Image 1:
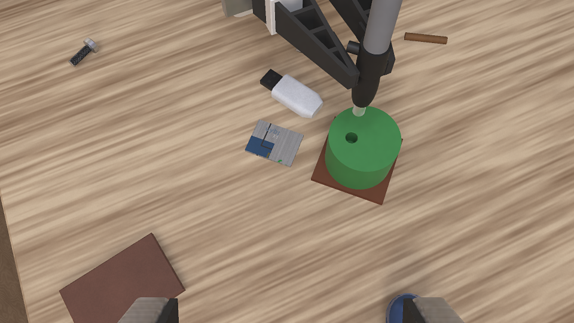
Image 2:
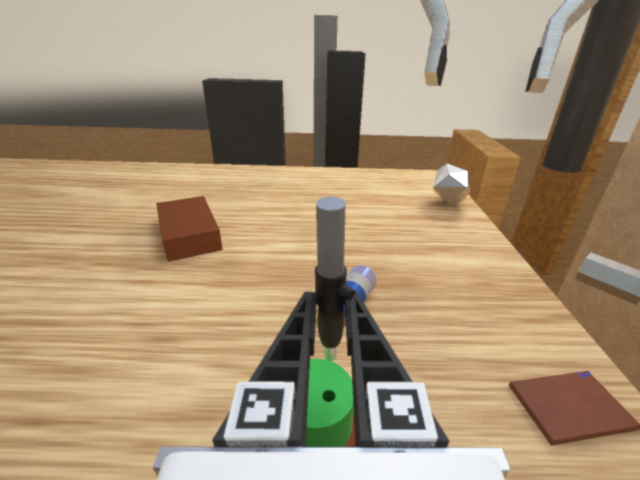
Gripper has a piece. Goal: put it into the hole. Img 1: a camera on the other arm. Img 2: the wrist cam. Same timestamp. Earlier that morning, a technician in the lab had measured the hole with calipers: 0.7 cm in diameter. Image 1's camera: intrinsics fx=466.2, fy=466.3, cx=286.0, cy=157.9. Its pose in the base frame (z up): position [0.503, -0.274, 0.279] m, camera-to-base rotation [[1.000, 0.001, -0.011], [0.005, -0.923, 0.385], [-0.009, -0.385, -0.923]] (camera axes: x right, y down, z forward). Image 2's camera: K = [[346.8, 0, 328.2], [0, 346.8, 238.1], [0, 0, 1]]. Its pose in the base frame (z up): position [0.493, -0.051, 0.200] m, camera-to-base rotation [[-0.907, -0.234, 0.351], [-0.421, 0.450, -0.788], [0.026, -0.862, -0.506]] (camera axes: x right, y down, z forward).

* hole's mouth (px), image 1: (351, 137)
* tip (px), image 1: (358, 112)
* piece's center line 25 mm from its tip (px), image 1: (365, 84)
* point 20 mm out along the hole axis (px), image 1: (356, 121)
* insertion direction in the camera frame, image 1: [0.01, 0.39, 0.92]
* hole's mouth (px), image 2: (328, 395)
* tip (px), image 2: (330, 357)
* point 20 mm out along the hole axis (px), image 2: (329, 370)
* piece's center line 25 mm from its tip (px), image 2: (330, 320)
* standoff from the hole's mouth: 3.0 cm
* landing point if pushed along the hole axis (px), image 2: (328, 396)
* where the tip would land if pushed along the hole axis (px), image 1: (351, 137)

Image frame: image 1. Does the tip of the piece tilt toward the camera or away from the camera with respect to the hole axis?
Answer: toward

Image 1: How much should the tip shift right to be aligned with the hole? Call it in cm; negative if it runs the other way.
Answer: 0.0
